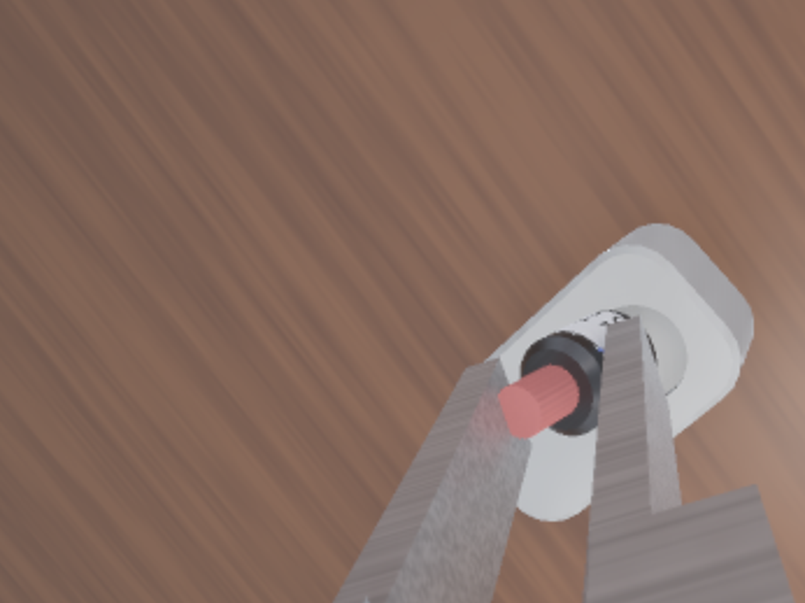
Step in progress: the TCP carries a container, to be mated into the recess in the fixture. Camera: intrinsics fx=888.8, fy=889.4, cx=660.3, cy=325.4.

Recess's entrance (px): x=636, y=355
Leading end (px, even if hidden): x=619, y=353
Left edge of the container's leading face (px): x=587, y=348
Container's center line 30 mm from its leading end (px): x=536, y=401
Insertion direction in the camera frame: [0.20, -0.27, 0.94]
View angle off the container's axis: 36°
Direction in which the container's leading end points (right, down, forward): [0.47, -0.26, 0.84]
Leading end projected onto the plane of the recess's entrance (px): x=631, y=339
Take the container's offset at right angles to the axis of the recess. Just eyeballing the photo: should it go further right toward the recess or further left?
It should go further right.
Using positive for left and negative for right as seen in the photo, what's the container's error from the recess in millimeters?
+1 mm
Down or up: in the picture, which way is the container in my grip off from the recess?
up
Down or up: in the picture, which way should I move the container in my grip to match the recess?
down
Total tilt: 16°
